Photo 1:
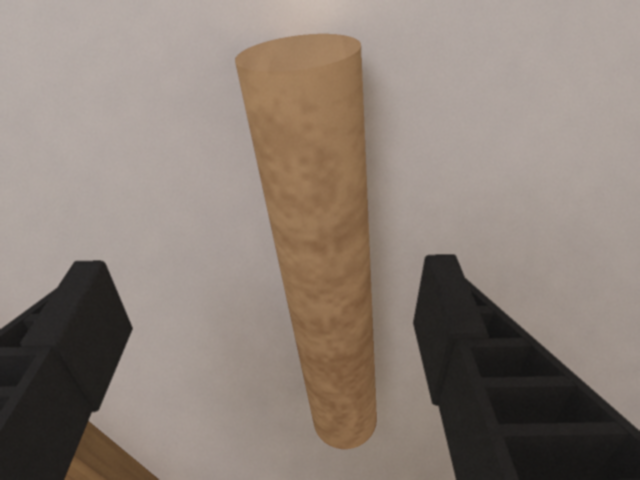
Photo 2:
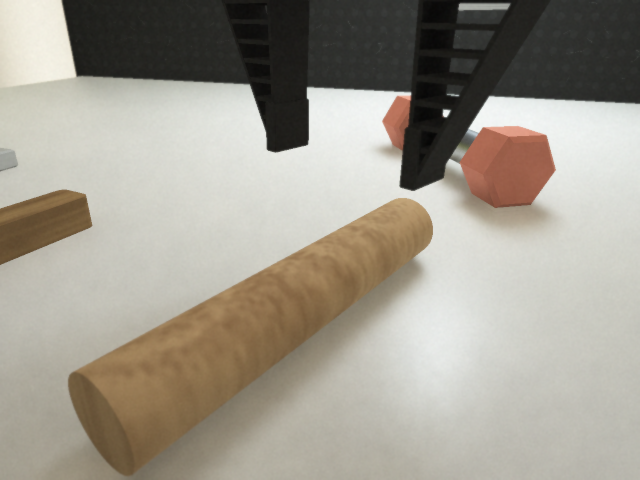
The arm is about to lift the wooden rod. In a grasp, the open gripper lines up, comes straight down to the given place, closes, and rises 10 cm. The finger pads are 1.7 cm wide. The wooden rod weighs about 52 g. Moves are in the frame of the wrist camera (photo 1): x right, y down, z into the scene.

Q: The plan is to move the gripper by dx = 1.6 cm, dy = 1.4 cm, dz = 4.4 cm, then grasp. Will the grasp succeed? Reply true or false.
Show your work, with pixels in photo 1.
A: Open fingertips: [238, 322] and [436, 319]
Their height above the table: 2.4 cm
Way in: clear.
The fingers overlap it by 0.3 cm from their tips.
They meet a corner or a slope.
That's too steep for friction to hold.
Answer: false
